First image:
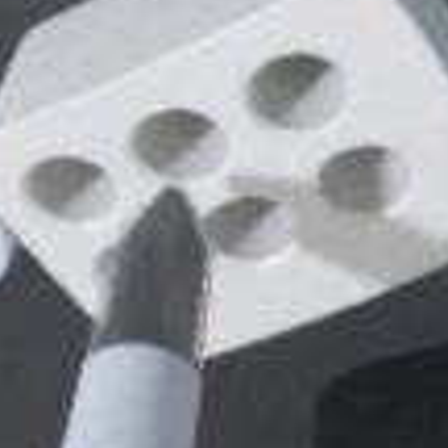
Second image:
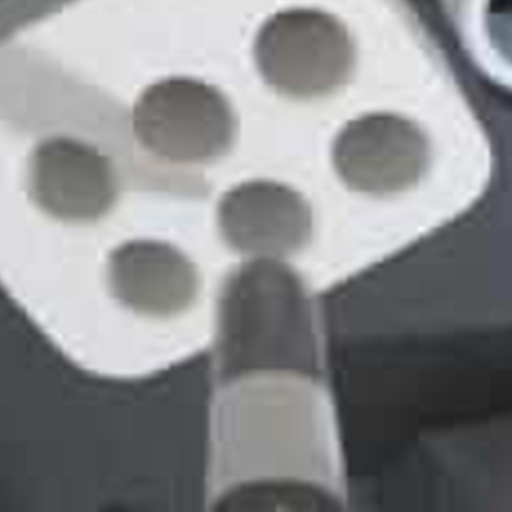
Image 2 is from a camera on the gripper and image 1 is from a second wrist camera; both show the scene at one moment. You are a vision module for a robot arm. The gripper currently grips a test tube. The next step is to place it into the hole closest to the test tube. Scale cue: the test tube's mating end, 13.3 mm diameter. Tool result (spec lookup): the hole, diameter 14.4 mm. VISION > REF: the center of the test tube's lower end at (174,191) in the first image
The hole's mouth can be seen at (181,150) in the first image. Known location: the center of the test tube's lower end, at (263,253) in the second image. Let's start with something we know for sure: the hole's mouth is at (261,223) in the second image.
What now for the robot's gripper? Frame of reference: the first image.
It's lined up and straight, so guide it straight in.
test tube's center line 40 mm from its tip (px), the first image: (138,397)
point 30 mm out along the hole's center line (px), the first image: (158,285)
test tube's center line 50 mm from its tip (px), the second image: (275,486)
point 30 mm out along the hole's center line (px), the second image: (267,335)
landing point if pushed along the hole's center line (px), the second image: (261,221)
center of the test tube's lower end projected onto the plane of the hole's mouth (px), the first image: (181,152)
